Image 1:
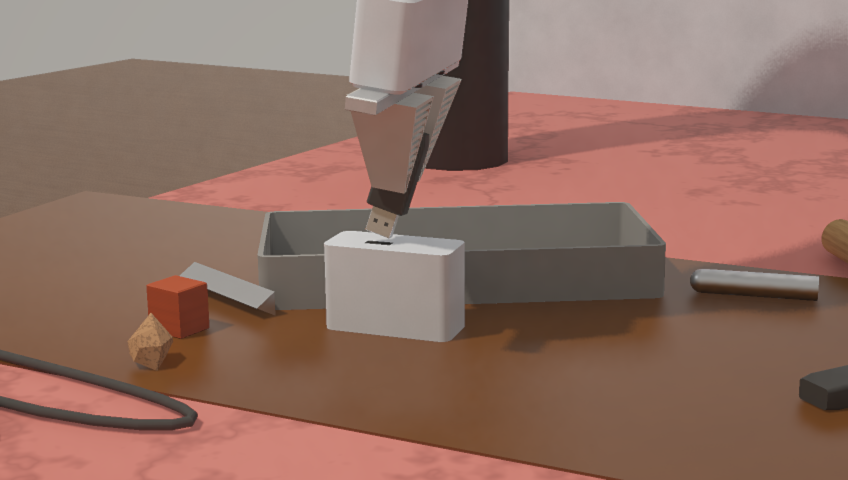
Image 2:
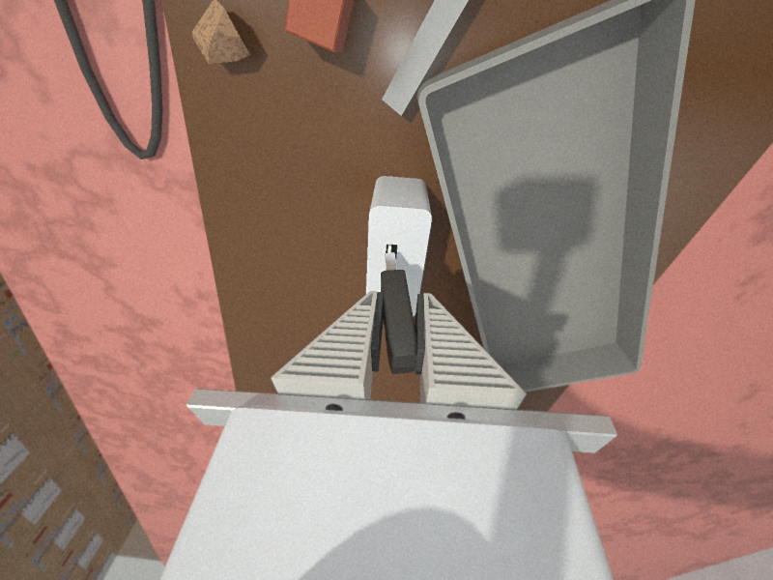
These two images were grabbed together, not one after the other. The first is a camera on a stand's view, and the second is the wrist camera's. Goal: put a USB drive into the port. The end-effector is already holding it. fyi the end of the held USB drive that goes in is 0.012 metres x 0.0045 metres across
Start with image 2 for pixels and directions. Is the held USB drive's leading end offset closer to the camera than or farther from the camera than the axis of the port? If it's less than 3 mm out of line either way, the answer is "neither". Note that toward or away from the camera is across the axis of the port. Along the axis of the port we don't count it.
neither
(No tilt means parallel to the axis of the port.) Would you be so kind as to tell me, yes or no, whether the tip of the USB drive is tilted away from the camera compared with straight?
No
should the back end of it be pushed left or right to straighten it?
left
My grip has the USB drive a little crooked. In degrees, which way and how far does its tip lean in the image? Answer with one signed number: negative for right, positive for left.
8.8°
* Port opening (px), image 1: (378, 242)
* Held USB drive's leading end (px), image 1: (378, 233)
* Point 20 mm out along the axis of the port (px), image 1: (377, 200)
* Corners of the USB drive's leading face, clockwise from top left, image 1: (365, 229), (368, 228), (392, 237), (389, 238)
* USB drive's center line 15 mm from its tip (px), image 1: (388, 202)
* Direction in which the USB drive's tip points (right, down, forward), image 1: [-0.30, 0.93, 0.20]
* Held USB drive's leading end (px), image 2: (389, 261)
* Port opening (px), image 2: (391, 256)
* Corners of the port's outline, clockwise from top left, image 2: (386, 243), (397, 244), (395, 268), (384, 267)
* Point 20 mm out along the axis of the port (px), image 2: (389, 281)
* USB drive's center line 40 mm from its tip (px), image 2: (400, 340)
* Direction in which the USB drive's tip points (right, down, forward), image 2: [-0.10, -0.80, 0.59]
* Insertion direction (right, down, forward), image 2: [0.05, -0.60, 0.80]
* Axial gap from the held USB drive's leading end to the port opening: 4.5 mm
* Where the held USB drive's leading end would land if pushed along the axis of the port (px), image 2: (389, 256)
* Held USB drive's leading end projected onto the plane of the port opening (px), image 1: (378, 243)
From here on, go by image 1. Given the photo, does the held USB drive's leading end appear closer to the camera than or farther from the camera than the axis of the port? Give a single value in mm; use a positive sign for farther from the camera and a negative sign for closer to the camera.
-0.7
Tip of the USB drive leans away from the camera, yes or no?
No
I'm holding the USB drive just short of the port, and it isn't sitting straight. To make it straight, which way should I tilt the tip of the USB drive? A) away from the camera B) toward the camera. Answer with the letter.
A
